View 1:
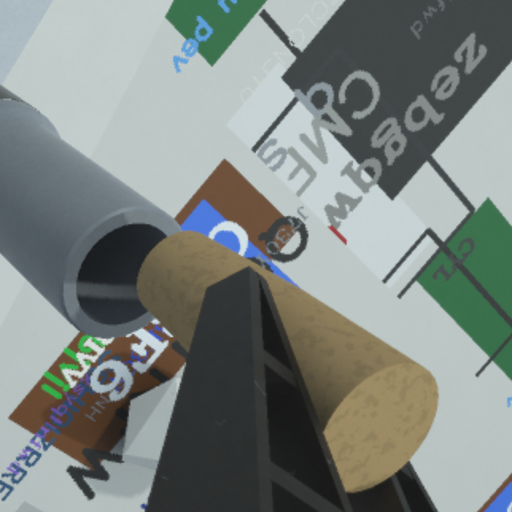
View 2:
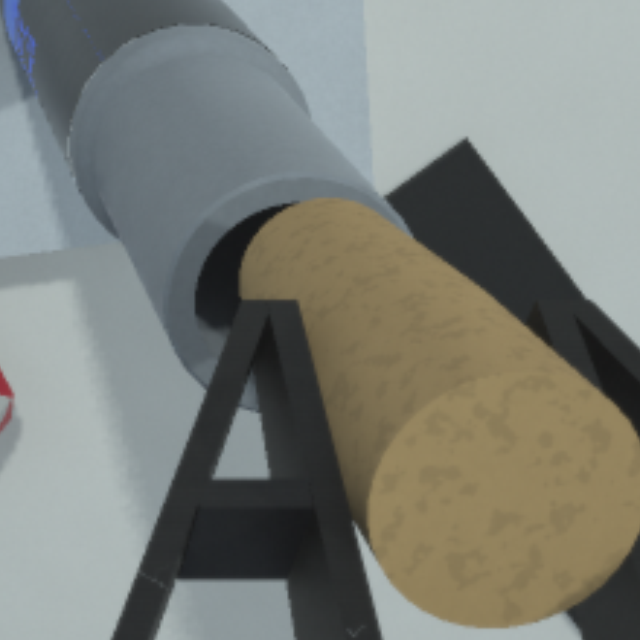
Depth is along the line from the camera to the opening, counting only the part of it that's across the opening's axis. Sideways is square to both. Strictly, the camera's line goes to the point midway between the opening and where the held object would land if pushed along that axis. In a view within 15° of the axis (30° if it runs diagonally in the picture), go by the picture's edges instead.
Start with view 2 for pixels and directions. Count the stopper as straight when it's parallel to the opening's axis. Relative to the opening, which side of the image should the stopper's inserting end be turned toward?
Right

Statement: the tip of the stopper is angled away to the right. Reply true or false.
false

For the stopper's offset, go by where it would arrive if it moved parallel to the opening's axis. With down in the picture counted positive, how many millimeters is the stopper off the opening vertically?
-5 mm

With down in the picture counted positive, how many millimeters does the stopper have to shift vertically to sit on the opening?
5 mm

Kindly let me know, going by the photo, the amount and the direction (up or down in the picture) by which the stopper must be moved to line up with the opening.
Down, 5 mm
